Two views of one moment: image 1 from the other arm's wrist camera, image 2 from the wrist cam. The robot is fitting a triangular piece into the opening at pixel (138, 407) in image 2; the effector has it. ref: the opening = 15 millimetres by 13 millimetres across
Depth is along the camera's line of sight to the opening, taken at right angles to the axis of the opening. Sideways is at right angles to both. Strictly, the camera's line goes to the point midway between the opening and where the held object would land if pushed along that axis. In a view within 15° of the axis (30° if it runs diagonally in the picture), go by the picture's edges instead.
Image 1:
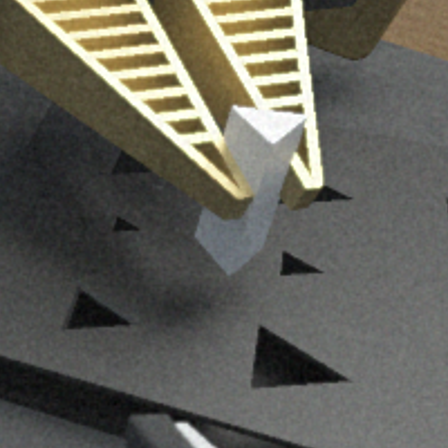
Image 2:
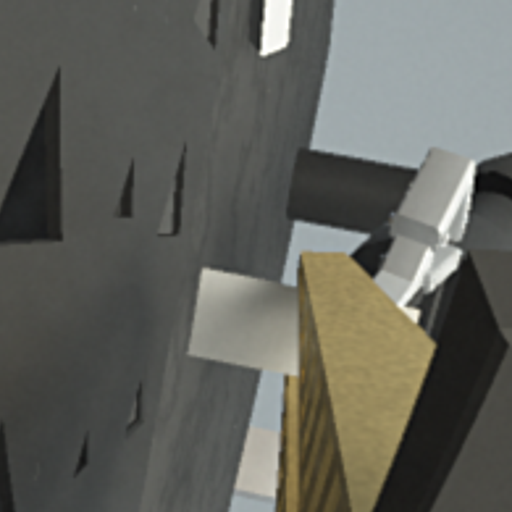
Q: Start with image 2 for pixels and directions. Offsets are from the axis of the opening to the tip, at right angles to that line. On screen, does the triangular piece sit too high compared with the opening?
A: Yes

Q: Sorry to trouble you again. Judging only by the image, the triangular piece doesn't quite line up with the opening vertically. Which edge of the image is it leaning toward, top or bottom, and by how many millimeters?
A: Top, 19.4 mm

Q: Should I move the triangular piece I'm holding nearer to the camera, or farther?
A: I should move it farther.

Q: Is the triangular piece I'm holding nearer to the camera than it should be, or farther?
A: It's nearer than it should be.

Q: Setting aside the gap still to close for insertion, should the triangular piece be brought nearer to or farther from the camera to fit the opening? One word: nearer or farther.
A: farther
